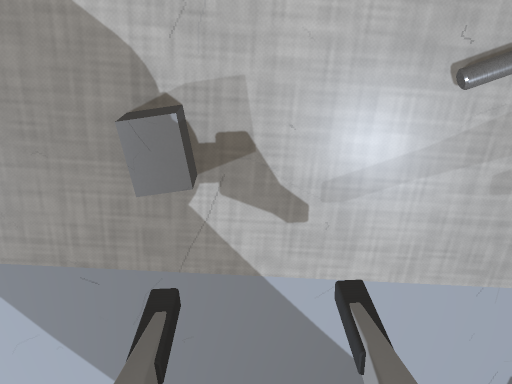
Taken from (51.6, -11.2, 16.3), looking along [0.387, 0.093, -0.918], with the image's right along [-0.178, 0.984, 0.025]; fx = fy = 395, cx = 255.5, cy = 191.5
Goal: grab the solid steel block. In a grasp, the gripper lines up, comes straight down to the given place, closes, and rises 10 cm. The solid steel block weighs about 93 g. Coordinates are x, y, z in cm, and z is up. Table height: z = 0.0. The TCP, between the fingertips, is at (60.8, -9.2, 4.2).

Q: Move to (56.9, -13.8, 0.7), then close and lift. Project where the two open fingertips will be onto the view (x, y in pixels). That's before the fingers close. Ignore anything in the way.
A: (87, 150) and (230, 144)

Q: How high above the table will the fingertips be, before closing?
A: 0.7 cm

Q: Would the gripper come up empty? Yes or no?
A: No
